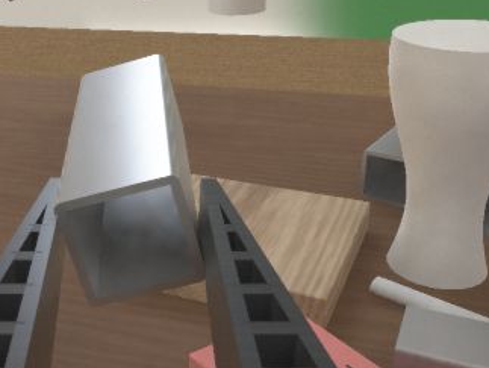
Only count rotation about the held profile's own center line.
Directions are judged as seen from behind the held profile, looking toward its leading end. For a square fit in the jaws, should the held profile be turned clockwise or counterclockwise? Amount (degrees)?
Clockwise, 16 degrees

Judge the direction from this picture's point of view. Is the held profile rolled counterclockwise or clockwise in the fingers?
Counterclockwise

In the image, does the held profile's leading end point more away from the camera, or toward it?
Away
